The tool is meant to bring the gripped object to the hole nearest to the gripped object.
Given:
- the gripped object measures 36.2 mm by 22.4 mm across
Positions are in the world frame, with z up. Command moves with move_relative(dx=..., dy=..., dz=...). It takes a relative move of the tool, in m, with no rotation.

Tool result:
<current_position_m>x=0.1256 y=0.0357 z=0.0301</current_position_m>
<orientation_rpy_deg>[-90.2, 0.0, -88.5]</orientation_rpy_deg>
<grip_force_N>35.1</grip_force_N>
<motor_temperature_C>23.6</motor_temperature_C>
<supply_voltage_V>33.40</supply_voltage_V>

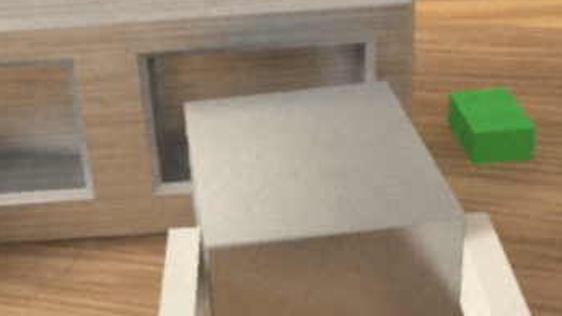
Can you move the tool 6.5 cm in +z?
move_relative(dx=0.0000, dy=0.0000, dz=0.0650)
